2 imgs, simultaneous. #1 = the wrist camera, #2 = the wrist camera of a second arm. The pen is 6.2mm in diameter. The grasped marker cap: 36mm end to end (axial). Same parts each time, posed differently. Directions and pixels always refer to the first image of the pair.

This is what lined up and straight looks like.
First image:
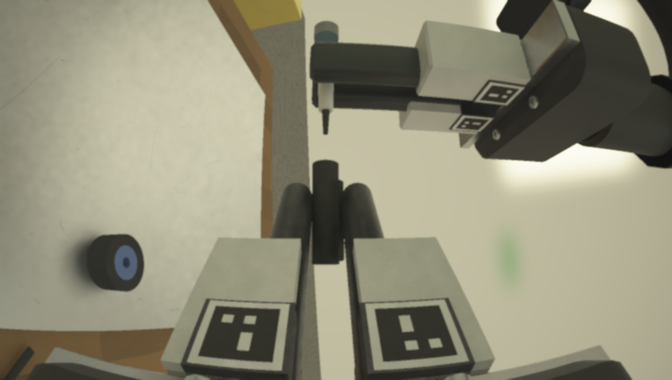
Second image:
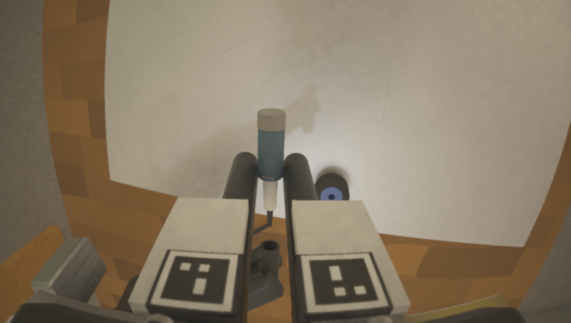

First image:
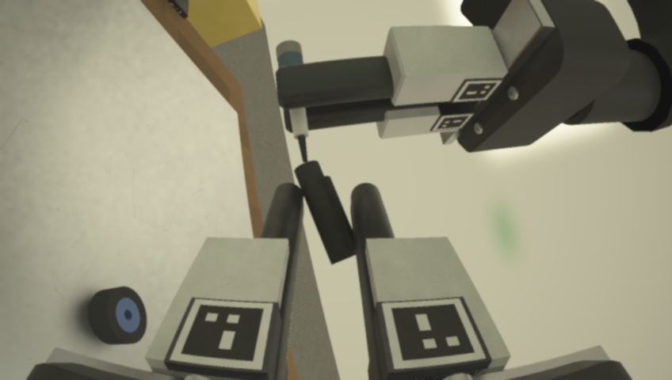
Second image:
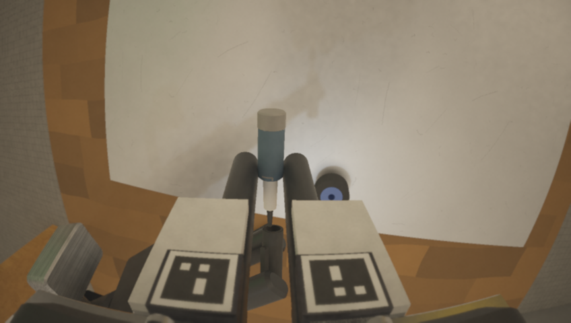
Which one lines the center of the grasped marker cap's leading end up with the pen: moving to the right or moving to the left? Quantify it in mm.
0 mm

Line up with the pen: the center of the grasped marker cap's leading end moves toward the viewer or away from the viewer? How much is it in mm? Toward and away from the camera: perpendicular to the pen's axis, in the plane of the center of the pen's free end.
1 mm toward
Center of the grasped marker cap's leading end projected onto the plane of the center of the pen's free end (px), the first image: (305, 162)
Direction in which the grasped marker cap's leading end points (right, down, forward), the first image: [-0.38, -0.90, 0.21]

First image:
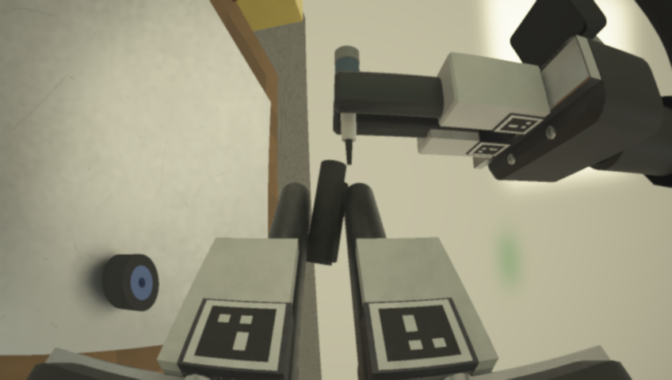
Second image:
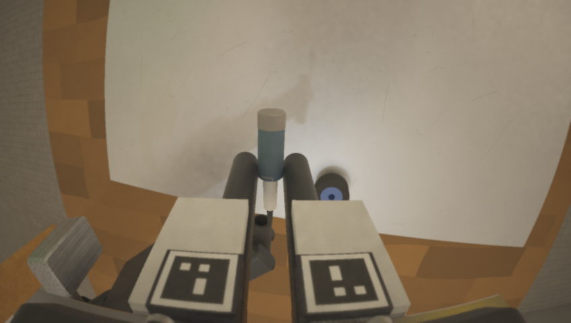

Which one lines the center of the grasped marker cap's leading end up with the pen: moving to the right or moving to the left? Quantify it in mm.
6 mm right

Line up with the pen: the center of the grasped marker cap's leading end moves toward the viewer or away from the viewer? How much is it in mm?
4 mm away
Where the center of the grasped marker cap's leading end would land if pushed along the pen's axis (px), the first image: (333, 160)
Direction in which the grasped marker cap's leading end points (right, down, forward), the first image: [0.15, -0.96, 0.24]

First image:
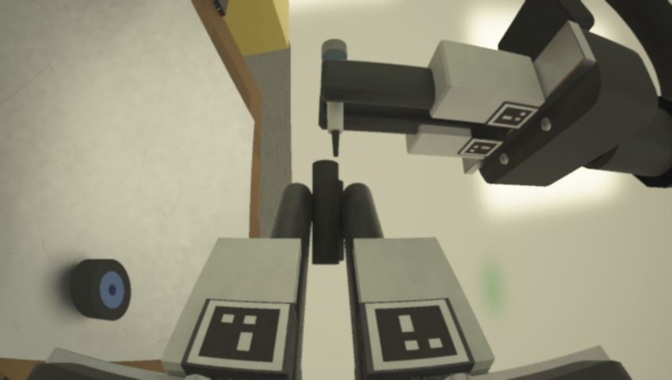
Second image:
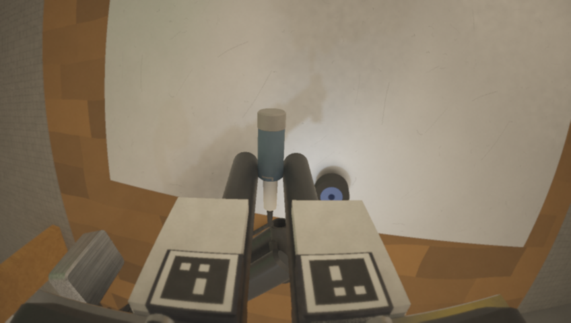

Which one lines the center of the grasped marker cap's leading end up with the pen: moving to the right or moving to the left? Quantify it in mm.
4 mm right

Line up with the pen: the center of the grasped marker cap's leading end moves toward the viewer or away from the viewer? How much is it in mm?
5 mm toward
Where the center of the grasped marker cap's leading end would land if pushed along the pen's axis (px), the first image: (325, 161)
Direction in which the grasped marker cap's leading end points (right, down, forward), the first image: [-0.01, -0.97, 0.23]

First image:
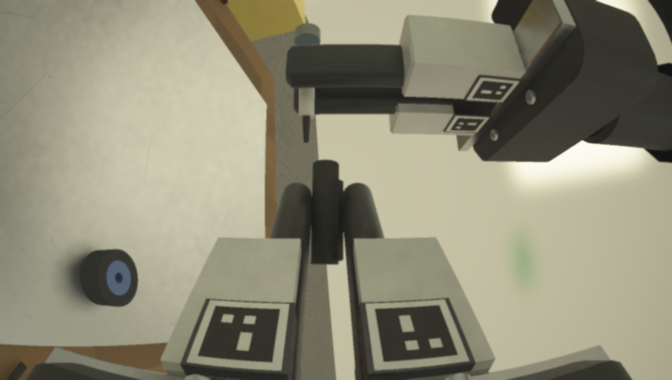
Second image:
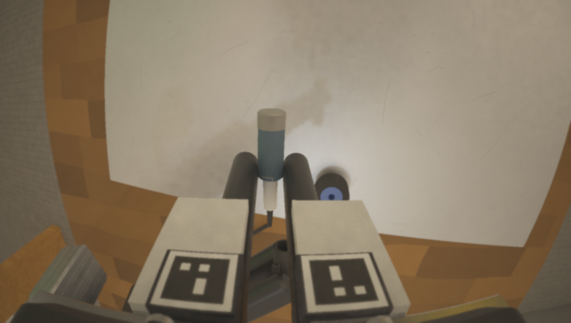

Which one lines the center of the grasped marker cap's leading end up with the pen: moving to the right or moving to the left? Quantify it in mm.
7 mm left

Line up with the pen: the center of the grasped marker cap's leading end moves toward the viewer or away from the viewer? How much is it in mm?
6 mm toward
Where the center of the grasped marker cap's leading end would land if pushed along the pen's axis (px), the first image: (325, 147)
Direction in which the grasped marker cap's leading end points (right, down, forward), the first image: [0.01, -0.97, 0.26]
